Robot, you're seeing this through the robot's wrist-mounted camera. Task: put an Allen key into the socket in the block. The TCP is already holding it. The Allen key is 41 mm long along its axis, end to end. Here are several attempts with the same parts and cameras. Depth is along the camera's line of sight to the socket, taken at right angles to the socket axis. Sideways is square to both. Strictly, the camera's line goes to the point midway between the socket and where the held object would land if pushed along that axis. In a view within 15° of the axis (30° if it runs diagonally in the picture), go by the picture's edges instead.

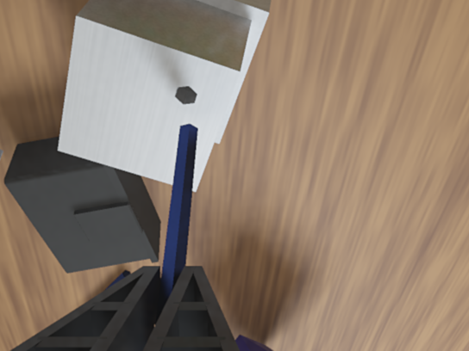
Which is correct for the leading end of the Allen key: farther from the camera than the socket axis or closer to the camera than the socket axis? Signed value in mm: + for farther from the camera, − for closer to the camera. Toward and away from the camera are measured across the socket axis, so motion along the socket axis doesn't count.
4
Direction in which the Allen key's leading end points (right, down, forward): [-0.03, -0.74, 0.67]

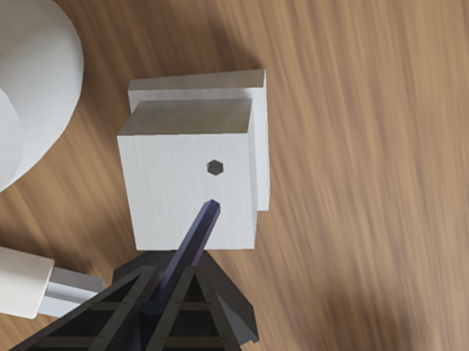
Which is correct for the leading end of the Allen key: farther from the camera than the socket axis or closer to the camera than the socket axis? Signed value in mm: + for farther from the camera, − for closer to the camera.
0
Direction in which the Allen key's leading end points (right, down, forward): [0.06, -0.23, 0.97]

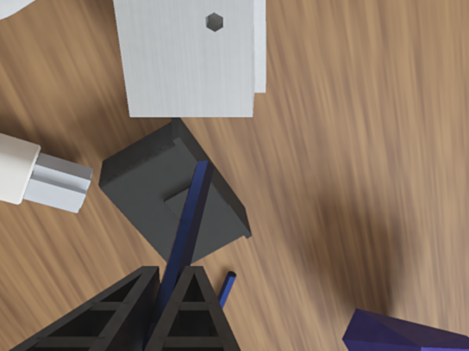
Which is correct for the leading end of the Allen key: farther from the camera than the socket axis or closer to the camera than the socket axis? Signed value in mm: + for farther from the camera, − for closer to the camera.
20
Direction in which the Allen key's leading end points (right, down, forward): [0.04, -0.50, 0.87]

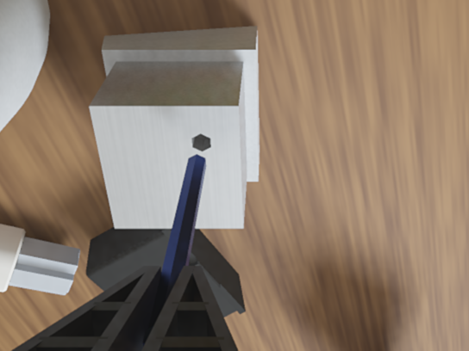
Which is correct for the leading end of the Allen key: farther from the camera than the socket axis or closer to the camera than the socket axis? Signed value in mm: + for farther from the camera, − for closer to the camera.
0
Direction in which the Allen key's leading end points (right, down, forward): [0.00, -0.54, 0.84]

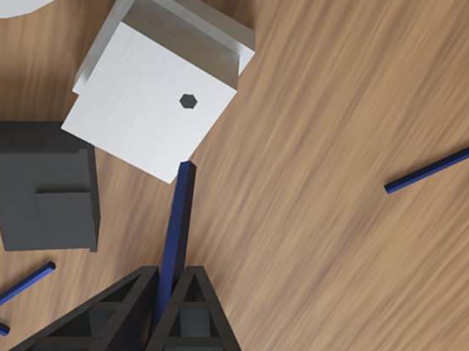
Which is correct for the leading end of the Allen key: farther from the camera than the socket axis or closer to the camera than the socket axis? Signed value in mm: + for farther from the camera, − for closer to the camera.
1
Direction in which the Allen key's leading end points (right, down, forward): [-0.06, -0.50, 0.86]

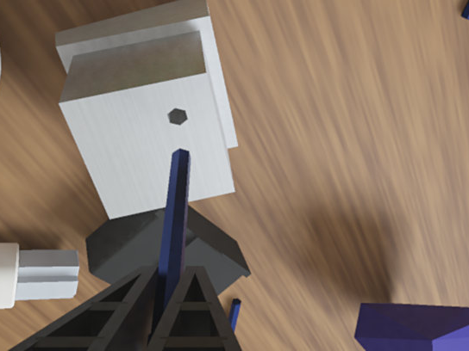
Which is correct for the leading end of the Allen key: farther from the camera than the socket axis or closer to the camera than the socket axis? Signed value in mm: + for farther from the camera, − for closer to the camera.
2
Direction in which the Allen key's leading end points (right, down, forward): [-0.08, -0.58, 0.81]

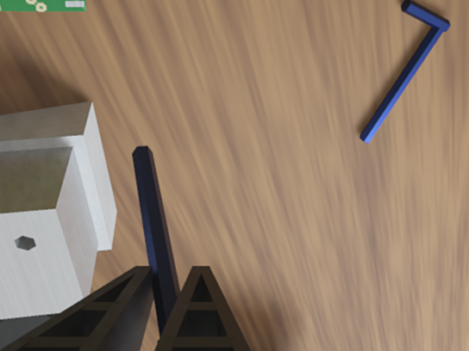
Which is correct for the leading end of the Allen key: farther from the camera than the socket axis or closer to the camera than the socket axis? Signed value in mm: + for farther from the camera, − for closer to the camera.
-27
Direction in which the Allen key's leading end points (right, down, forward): [-0.29, -0.60, 0.74]
